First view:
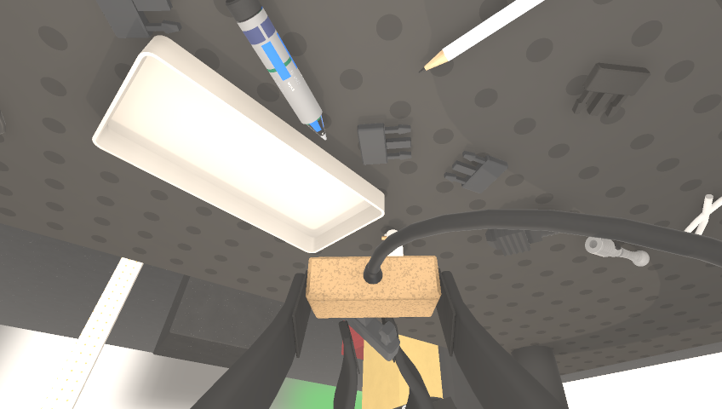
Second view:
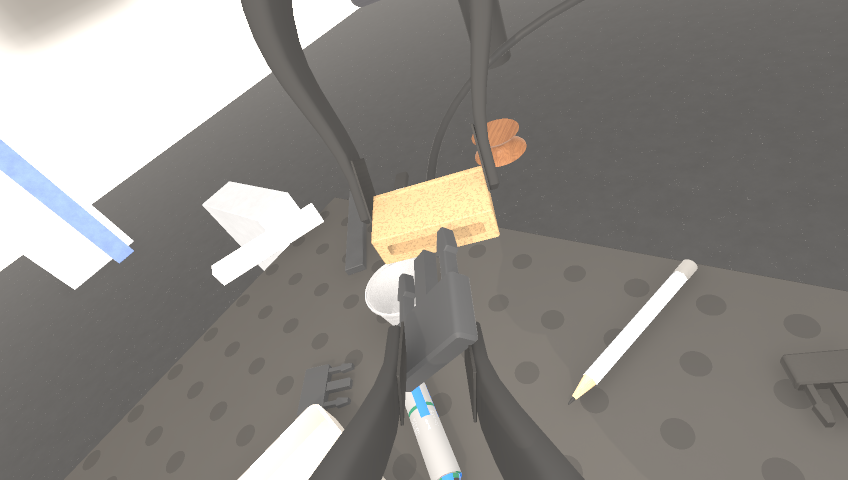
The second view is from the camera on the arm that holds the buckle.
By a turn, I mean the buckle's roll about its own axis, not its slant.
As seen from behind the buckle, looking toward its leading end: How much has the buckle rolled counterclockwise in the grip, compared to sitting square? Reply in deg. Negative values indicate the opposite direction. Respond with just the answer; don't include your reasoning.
-32
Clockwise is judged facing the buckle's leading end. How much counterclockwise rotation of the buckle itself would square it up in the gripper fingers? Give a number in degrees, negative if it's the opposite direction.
-32
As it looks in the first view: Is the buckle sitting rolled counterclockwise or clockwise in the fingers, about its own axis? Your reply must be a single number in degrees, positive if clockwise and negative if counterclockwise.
-32
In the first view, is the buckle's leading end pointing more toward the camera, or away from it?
toward
